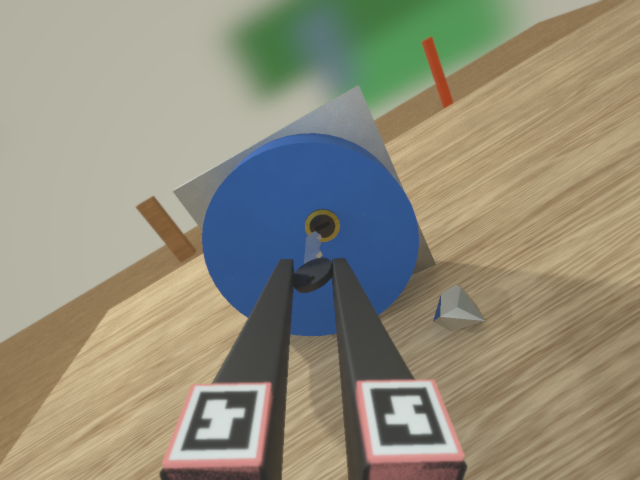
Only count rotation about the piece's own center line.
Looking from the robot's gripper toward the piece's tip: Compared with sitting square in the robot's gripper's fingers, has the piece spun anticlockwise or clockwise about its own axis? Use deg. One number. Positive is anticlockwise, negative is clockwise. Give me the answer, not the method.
26

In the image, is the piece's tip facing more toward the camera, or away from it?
away

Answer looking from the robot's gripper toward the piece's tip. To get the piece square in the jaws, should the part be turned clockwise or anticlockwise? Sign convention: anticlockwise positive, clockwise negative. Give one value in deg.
-26

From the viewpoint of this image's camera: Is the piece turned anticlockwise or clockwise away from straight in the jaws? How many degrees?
26° anticlockwise
